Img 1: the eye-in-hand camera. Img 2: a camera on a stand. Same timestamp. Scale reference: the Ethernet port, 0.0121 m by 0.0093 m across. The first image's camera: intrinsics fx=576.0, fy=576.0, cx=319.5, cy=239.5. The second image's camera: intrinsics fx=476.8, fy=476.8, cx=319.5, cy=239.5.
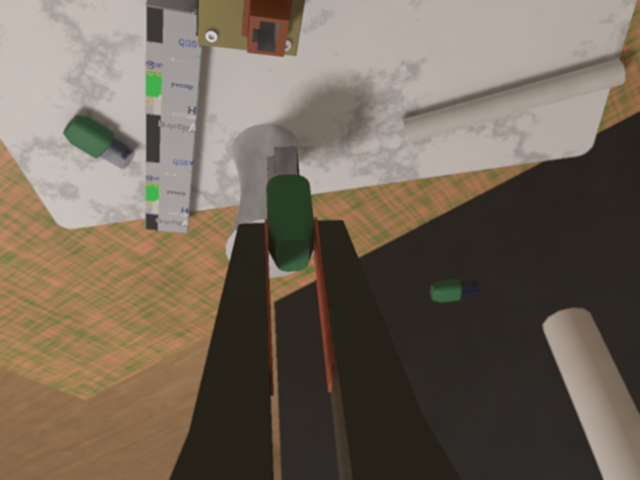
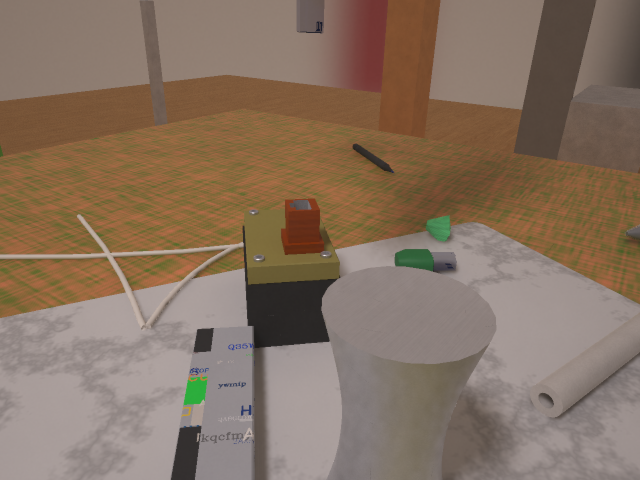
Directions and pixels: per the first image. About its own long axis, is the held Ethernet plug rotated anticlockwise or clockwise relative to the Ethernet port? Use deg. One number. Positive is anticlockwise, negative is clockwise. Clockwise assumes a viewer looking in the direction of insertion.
8

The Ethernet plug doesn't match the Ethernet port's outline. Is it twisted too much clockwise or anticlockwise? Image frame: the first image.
anticlockwise

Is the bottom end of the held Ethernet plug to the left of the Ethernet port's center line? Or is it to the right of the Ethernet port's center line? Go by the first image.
Right

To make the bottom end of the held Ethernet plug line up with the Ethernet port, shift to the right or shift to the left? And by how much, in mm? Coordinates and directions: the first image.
3 mm left
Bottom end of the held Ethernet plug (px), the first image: [285, 161]
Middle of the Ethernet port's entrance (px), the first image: [267, 37]
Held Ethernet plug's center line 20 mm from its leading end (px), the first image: [289, 210]
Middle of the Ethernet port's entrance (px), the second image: [302, 204]
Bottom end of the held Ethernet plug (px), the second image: [311, 32]
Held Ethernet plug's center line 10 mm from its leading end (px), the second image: [311, 4]
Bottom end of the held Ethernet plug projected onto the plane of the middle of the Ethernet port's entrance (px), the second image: [308, 203]
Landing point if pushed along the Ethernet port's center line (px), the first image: [276, 36]
